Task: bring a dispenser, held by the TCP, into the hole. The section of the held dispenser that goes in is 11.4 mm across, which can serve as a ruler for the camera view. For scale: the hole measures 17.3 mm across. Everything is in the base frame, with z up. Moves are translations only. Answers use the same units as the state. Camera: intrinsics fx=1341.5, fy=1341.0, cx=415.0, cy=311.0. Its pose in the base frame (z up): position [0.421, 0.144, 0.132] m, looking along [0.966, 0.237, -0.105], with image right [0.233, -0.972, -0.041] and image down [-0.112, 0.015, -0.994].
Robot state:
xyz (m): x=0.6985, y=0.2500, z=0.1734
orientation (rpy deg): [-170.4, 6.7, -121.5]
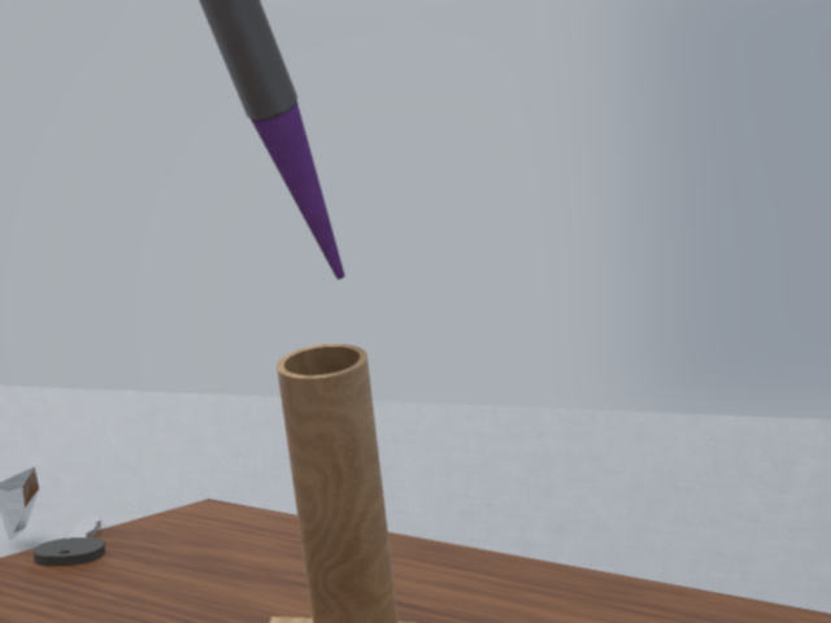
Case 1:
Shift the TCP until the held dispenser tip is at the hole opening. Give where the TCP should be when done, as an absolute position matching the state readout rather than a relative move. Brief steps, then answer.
Now at x=0.6985, y=0.2500, z=0.1734
Move by x=-0.0256, y=-0.0024, z=-0.0167
x: 0.6985 - 0.0256 = 0.6729
y: 0.2500 - 0.0024 = 0.2476
z: 0.1734 - 0.0167 = 0.1567
Answer: x=0.6729, y=0.2476, z=0.1567
